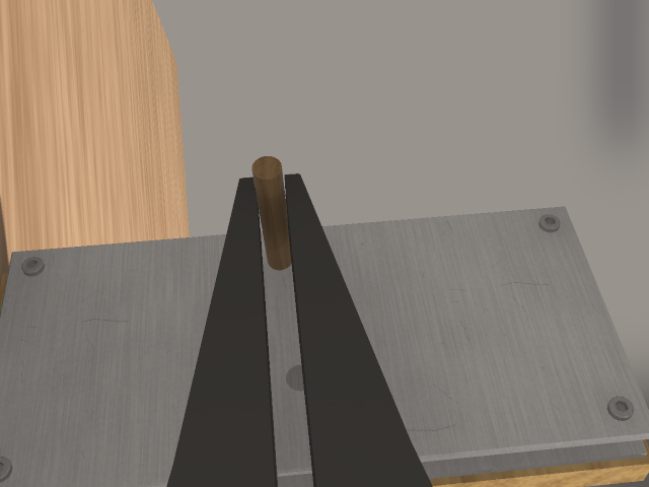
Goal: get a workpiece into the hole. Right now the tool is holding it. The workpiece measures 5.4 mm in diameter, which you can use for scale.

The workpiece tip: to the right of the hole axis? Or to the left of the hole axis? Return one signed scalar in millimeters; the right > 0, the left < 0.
-2.5

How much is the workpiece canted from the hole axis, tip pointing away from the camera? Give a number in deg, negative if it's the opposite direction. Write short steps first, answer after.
Tip at (280,259)
30 mm back along its center line: (267,171)
If it were straight, that would be at (271,155)
The difference has a component of 15.0 px nearer to the camera
At about 3.8 px/mm, that's 15.0 / 3.8 = 3.9 mm
Its rear end leans asin(3.9 / 30) = 7° that way, so its tip points further from the camera
Answer: 7

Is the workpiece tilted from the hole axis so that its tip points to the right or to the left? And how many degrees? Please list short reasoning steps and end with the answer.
Tip at (280,259)
30 mm back along its center line: (267,171)
If it were straight, that would be at (271,155)
The difference has a component of 5.3 px to the left
At about 5.5 px/mm, that's 5.3 / 5.5 = 1.0 mm
Its rear end leans asin(1.0 / 30) = 2° that way, so its tip points to the right
Answer: right, 2°

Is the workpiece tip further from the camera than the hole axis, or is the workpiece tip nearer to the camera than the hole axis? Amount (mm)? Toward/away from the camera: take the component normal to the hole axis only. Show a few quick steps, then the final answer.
Tip at (280,259), hole at (300,377)
Gap along the axis ≈ 1.9 mm
Pushed straight in, it lands at (280,265)
Its miss has a component of 113.5 px further from the camera
Scale that way ≈ 4.04 px/mm
Offset = 113.5 / 4.04 = 28.1 mm
Answer: further, 28.1 mm
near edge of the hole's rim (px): (301,390)
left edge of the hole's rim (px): (285,378)
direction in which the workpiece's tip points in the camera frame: [0.03, 0.54, 0.84]
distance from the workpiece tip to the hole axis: 28.2 mm
